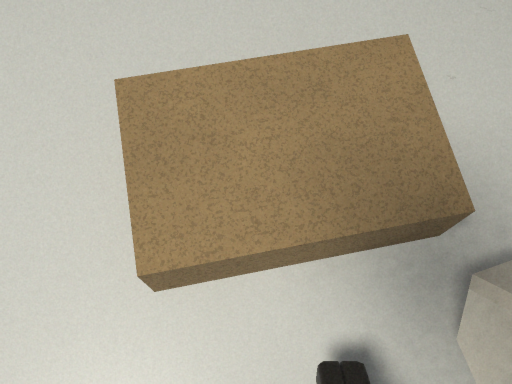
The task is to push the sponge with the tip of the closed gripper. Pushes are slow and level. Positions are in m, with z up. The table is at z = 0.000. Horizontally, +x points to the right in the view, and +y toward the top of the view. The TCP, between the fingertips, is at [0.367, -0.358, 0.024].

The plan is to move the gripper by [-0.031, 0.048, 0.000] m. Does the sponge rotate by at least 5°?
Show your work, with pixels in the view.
The push goes from [339, 367] to [230, 200].
In the view, it goes mostly up.
The center of mass is at [283, 160]. Projected to the push's height, it's at [285, 148].
The push's line passes left of the center of mass.
Pushing up, left of the center of mass, turns it clockwise.
Answer: Yes.

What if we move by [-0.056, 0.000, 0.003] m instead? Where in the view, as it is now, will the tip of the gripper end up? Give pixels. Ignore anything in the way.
[131, 367]

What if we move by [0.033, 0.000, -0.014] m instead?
[437, 367]
